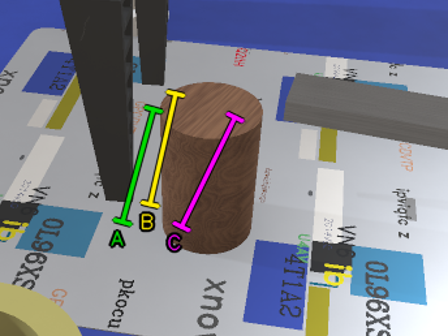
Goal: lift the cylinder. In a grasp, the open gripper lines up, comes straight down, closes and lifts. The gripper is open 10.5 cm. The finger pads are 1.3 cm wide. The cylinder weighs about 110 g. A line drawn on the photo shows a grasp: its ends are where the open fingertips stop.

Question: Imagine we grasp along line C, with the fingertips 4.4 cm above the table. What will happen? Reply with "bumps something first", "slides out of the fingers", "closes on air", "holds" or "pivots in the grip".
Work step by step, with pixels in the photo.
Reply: Open fingertips: (181, 226) and (235, 117)
Way in: clear.
The fingers overlap it by 3.6 cm from their tips.
Width at the pads: 5.3 cm
Once gripped, the pads press on it head-on.
Weight: about 110 g
Center of mass: (209, 170), 0.1 cm horizontally from the middle of where it's gripped
The pads can hold that.
Answer: holds
